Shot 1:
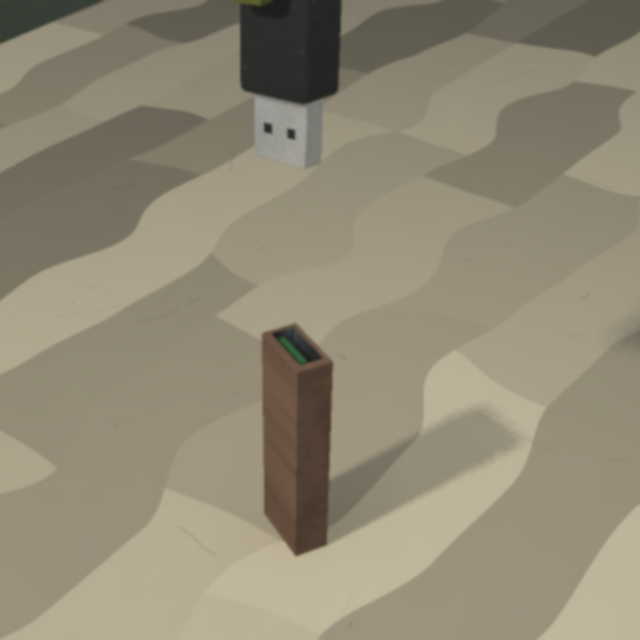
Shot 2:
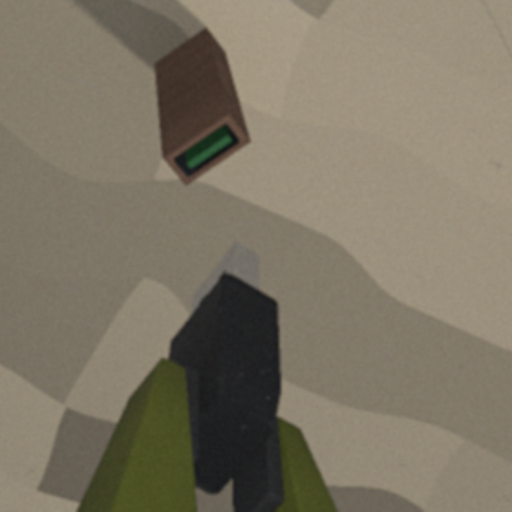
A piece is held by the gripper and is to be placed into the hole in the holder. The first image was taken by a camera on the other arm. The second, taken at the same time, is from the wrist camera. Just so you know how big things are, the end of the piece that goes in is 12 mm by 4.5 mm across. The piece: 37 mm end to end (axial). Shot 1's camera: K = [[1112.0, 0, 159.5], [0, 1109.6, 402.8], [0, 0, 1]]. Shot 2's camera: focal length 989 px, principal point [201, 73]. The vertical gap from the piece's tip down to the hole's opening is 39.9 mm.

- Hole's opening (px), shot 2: [206, 150]
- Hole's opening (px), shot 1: [296, 345]
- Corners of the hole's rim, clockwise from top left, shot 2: [171, 159], [226, 122], [241, 141], [187, 178]
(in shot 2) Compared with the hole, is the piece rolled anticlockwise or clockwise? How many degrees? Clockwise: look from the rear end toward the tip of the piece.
Anticlockwise, 21 degrees
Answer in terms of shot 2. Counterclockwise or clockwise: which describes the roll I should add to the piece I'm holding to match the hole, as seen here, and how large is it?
Clockwise, 21°.
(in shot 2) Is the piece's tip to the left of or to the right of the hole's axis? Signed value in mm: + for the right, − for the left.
-0.5
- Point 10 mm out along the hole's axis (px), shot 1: [297, 303]
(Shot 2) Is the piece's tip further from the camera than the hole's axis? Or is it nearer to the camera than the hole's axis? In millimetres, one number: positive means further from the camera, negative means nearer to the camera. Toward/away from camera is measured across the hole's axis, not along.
1.9
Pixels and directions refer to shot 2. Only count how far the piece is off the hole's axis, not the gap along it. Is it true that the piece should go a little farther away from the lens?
No
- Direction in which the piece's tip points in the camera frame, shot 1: [0.04, 0.86, 0.51]
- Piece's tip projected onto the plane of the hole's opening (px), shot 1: [287, 344]
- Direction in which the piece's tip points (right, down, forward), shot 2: [0.05, -0.37, 0.93]
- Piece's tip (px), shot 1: [287, 159]
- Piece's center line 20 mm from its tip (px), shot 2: [221, 358]
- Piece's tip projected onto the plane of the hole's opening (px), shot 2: [205, 159]
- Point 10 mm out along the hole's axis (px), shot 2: [211, 174]
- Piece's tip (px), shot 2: [225, 275]
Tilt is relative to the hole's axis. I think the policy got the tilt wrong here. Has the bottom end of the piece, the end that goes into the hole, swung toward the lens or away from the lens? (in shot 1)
toward
